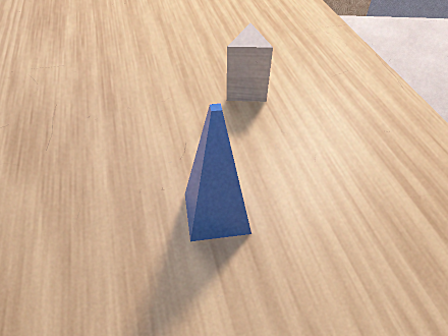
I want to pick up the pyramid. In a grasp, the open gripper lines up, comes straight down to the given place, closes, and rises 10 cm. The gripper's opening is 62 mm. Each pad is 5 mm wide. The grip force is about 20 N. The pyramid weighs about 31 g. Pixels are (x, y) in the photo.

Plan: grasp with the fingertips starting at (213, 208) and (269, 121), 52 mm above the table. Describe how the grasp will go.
The fingers miss it, and close on air.
